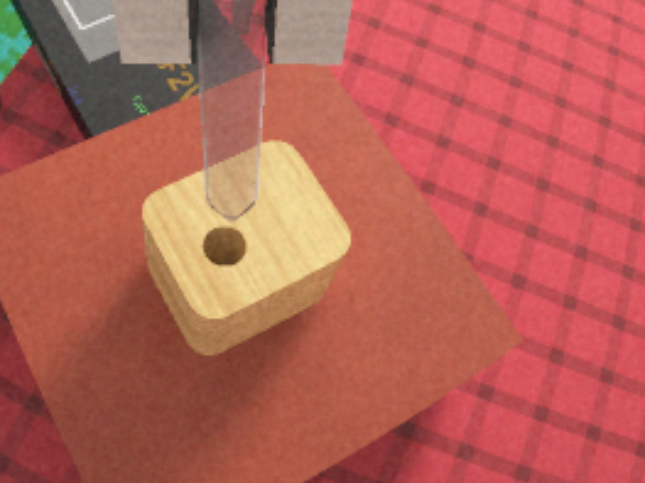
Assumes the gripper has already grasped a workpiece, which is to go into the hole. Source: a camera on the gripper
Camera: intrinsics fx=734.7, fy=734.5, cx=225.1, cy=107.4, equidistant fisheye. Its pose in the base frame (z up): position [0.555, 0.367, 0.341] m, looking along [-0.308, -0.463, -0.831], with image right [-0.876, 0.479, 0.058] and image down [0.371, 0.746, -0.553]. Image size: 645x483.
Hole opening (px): (224, 246)
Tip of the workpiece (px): (231, 216)
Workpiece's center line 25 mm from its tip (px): (231, 163)
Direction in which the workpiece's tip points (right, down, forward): [0.01, 0.62, 0.78]
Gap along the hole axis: 35.9 mm
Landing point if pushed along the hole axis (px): (223, 266)
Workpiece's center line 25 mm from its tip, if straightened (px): (238, 171)

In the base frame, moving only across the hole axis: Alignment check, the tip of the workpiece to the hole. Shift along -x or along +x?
-x

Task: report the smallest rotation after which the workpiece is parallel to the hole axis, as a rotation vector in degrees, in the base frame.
[-6, -1, 0]

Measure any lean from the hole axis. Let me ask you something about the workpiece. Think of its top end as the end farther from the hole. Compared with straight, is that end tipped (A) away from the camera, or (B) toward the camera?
A

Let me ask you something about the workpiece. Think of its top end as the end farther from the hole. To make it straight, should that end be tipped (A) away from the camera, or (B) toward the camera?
B

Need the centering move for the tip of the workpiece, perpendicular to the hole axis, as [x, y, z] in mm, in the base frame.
[-3.5, -5.8, 0.0]

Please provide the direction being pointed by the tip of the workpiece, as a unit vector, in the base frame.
[-0.01, 0.10, -0.99]

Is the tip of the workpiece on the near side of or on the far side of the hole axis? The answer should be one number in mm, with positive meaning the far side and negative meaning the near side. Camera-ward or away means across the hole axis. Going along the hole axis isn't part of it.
-6.7

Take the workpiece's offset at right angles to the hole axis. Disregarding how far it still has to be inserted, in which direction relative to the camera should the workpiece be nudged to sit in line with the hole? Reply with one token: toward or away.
away

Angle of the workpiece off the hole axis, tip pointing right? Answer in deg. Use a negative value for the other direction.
4.2

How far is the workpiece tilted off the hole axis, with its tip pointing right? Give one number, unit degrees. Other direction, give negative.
4.2
